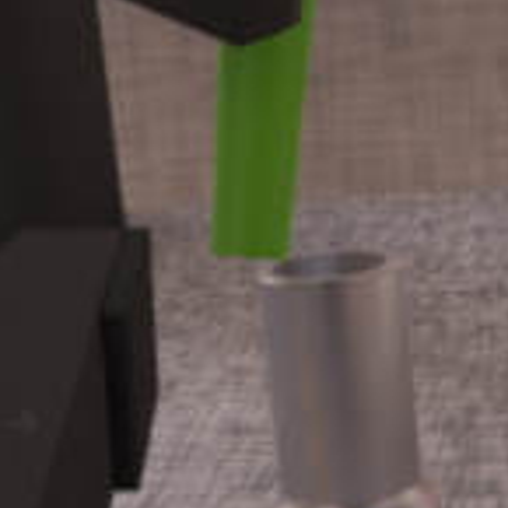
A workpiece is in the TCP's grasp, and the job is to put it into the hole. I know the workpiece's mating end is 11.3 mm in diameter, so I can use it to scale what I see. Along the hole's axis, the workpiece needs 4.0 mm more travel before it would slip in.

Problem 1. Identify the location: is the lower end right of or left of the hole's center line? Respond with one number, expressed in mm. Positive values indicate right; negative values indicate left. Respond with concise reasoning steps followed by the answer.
Lower end at (248, 256), hole at (329, 264)
Gap along the axis ≈ 4.0 mm
Pushed straight in, it lands at (252, 290)
Its miss has a component of 79.2 px left
Scale that way ≈ 8.38 px/mm
Offset = 79.2 / 8.38 = 9.5 mm
So: -9.5
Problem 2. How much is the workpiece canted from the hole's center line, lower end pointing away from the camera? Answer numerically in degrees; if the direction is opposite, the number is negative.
-10
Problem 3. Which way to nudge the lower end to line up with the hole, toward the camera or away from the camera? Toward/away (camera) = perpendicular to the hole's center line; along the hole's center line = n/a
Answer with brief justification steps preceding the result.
Lower end at (248, 256), hole at (329, 264)
Gap along the axis ≈ 4.0 mm
Pushed straight in, it lands at (252, 290)
Its miss has a component of 17.9 px toward the camera
Scale that way ≈ 1.9 px/mm
Offset = 17.9 / 1.9 = 9.4 mm
So: Away
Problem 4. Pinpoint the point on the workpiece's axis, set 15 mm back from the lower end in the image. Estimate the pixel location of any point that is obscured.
(258, 126)
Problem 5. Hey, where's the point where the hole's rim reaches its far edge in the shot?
(326, 252)
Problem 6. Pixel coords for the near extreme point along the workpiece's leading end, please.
(248, 258)
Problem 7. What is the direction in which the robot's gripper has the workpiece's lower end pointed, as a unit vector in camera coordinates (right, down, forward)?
[-0.08, 0.99, 0.08]
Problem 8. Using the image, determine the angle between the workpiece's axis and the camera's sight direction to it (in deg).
87
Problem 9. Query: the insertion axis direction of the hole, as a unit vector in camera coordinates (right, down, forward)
[0.10, 0.96, 0.26]
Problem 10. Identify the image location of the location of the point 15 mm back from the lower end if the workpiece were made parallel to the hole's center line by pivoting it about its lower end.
(233, 128)
